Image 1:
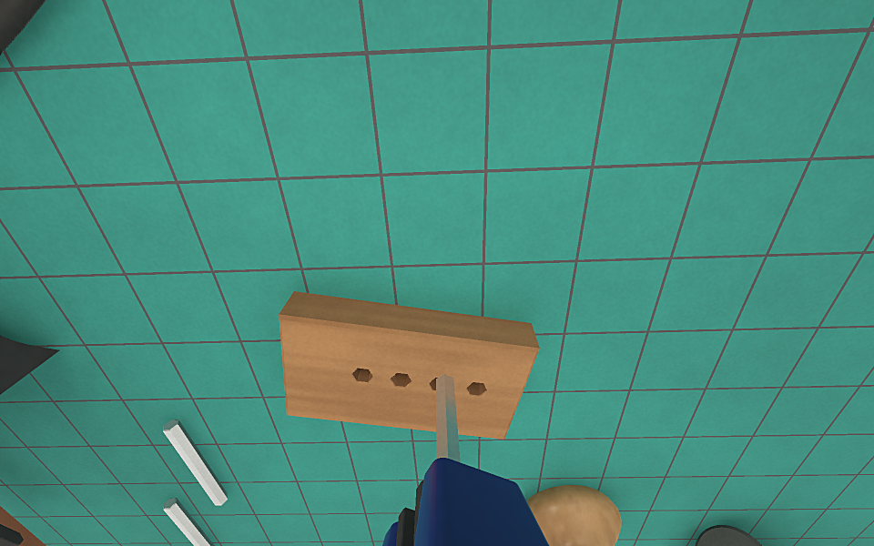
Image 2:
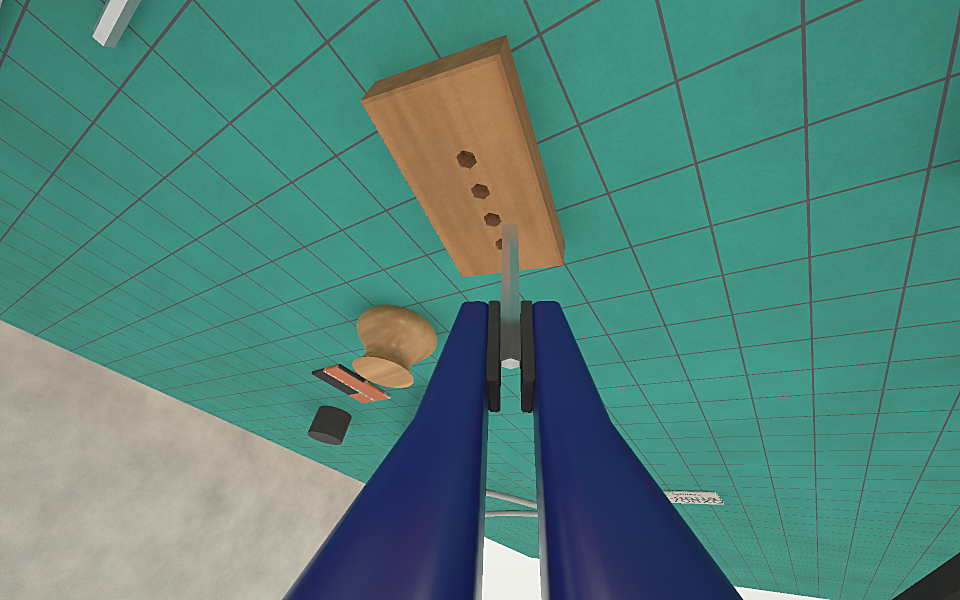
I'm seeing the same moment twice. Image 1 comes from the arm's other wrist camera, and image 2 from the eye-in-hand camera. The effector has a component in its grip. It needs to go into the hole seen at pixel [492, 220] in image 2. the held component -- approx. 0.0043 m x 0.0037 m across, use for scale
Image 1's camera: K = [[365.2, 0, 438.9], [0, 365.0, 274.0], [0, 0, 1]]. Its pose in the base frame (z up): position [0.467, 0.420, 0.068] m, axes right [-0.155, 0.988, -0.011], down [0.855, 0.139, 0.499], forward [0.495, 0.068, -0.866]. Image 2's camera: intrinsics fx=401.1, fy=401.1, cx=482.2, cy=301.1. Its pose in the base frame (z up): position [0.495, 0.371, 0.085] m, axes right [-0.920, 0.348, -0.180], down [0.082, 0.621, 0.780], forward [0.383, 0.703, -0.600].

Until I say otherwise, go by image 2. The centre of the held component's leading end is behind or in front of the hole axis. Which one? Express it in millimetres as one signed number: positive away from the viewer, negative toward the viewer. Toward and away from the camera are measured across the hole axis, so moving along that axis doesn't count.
-2

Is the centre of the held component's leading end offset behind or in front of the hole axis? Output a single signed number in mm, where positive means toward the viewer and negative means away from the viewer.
2

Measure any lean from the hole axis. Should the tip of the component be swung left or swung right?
It should be swung right.

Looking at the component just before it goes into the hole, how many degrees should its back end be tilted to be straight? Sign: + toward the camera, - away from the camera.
-4°

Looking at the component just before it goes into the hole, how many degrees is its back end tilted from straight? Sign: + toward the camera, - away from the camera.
+4°

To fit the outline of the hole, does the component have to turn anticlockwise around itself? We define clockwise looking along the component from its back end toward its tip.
Yes

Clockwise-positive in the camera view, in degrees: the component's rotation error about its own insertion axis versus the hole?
17°
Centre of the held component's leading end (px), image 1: (445, 381)
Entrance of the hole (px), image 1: (439, 385)
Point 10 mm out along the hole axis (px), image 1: (438, 423)
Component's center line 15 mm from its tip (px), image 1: (447, 438)
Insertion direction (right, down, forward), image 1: [0.01, -0.50, 0.87]
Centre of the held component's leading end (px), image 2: (510, 228)
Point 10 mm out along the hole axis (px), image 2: (485, 248)
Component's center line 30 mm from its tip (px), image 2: (510, 330)
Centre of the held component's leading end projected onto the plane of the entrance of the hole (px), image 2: (512, 218)
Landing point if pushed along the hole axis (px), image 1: (445, 369)

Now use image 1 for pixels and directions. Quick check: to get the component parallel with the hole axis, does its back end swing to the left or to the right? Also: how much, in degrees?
Left, 1°
